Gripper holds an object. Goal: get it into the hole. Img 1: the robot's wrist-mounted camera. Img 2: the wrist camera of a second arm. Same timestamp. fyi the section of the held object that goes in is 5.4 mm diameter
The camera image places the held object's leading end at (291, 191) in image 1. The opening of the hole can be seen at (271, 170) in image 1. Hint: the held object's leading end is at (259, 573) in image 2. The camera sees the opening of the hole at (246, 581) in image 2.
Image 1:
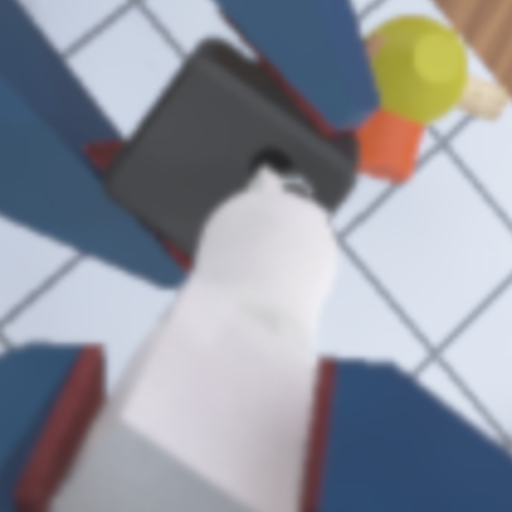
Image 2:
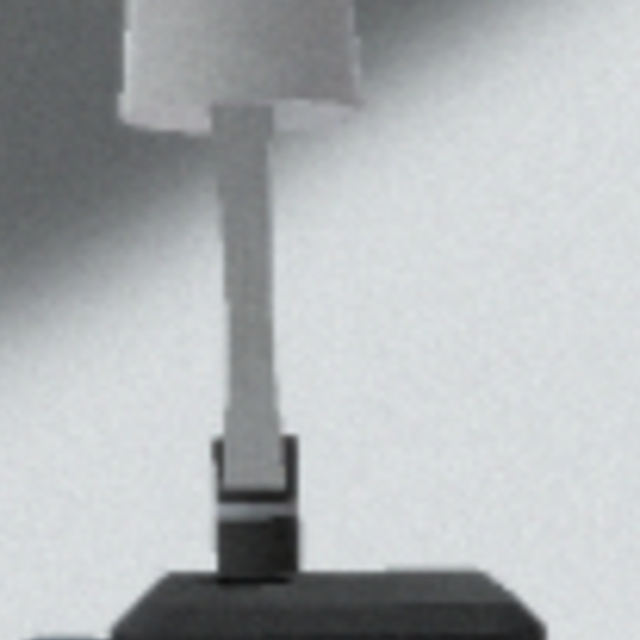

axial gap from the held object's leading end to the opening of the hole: 0.03 cm
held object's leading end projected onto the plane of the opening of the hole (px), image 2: (259, 577)
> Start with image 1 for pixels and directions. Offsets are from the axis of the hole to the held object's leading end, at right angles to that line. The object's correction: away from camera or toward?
Toward the camera.
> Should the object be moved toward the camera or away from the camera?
toward the camera
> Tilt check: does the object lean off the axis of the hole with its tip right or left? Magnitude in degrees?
right, 1 degree
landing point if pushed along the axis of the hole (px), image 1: (291, 190)
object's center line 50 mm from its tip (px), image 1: (246, 319)
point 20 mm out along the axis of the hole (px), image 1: (255, 217)
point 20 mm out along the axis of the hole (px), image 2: (245, 257)
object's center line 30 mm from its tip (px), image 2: (243, 99)
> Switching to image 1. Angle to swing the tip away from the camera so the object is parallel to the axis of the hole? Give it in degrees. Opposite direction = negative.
-2
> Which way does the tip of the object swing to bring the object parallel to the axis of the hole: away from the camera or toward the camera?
toward
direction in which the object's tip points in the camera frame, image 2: [0.03, 1.00, 0.03]
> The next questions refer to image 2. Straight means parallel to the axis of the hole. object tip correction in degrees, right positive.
-2
